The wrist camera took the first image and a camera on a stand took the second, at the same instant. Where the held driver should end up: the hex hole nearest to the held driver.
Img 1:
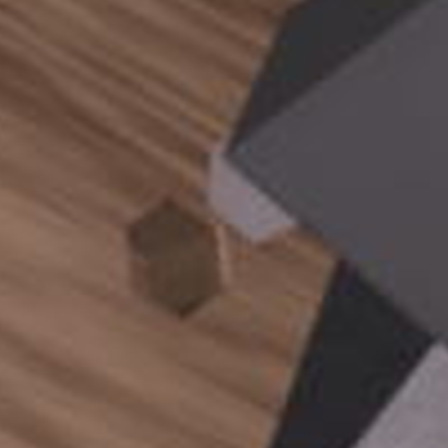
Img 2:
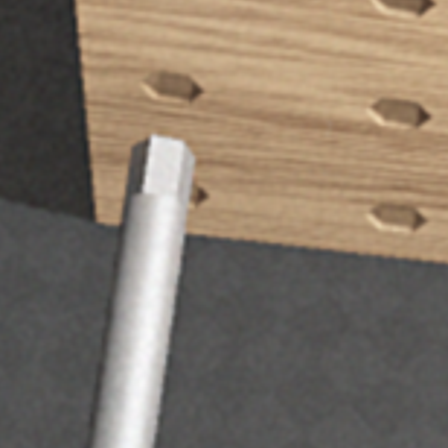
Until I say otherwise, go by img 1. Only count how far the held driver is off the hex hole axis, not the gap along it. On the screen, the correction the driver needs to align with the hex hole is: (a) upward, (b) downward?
(b) downward

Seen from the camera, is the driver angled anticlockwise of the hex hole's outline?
No

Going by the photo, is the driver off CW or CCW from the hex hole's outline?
It's off 11.1° CW.

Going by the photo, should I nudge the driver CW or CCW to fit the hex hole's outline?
Nudge it 11.1° CCW.

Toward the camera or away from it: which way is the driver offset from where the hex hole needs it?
Away

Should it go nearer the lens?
Yes

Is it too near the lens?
No
